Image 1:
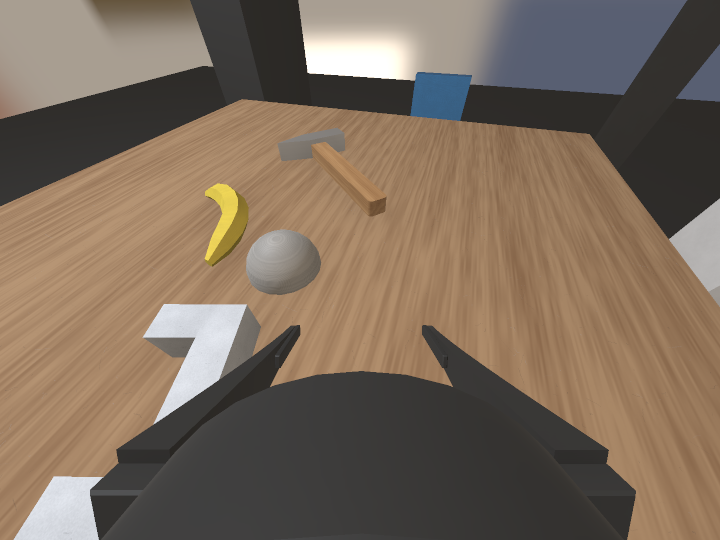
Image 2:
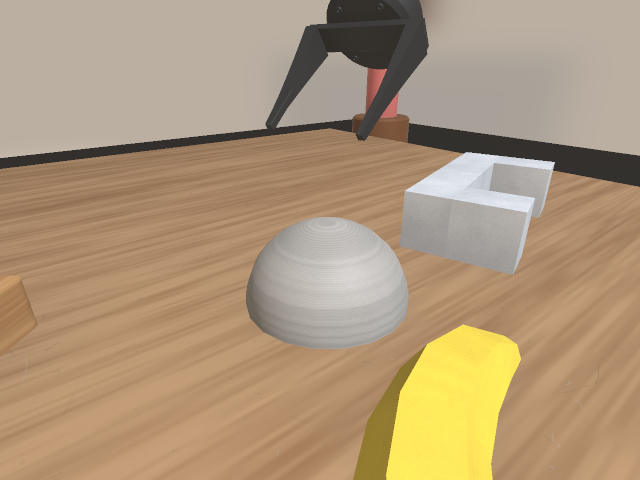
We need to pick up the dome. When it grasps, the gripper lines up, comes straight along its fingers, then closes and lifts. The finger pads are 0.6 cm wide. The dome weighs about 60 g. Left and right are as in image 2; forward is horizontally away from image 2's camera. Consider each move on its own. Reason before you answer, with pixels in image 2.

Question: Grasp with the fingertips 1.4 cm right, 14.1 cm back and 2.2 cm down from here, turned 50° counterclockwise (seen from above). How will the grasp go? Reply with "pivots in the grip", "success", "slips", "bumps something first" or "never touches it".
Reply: Open fingertips: [249, 262] and [422, 239]
Their height above the table: 3.1 cm
Way in: clear.
The fingers overlap it by 1.1 cm from their tips.
They meet a corner or a slope.
That's too steep for friction to hold.
Answer: slips

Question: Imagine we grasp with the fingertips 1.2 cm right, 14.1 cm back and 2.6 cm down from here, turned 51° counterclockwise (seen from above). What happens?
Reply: Open fingertips: [244, 272] and [415, 247]
Their height above the table: 2.7 cm
Way in: clear.
The fingers overlap it by 1.8 cm from their tips.
They meet a corner or a slope.
That's too steep for friction to hold.
Answer: It slips out of the fingers as they lift.

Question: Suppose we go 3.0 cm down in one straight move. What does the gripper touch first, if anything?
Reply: Path of the gripper's tip: [311, 132] to [311, 175]
Height above the table: 5.3 cm to 2.3 cm
Nothing is in the way.
Answer: Nothing

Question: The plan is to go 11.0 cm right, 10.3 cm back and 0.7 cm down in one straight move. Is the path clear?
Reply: Path of the gripper's tip: [311, 132] to [545, 185]
Height above the table: 5.3 cm to 4.6 cm
Nothing is in the way.
Answer: Yes.
